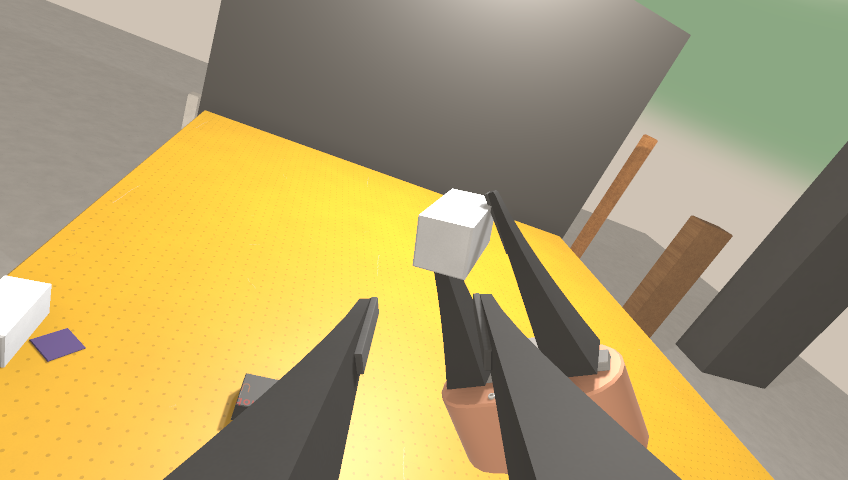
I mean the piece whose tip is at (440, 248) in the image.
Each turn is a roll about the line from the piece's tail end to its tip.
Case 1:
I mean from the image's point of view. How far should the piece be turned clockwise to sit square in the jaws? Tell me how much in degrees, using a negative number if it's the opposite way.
-31
